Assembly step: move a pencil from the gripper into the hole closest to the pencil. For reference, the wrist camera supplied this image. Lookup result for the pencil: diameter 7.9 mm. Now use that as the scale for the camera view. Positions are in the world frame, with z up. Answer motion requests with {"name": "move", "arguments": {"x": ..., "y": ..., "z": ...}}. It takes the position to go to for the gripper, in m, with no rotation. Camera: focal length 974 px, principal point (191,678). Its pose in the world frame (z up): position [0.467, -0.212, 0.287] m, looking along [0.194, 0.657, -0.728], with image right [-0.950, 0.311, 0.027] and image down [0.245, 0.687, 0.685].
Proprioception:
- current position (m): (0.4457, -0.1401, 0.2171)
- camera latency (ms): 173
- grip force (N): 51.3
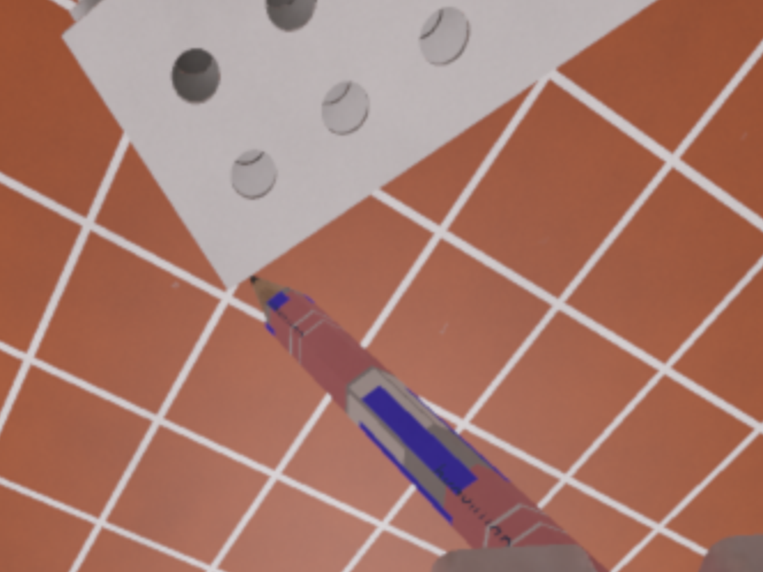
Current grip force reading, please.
51.3 N
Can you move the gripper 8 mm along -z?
{"name": "move", "arguments": {"x": 0.4457, "y": -0.1401, "z": 0.2091}}
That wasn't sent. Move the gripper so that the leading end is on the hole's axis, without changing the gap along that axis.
{"name": "move", "arguments": {"x": 0.4413, "y": -0.1429, "z": 0.2171}}
